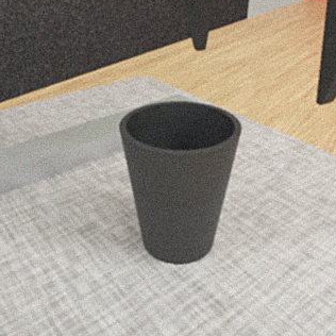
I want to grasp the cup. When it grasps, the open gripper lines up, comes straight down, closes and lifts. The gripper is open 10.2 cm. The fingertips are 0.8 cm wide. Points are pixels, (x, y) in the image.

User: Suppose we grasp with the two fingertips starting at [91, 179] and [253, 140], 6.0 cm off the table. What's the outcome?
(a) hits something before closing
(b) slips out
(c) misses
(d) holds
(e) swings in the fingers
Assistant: d
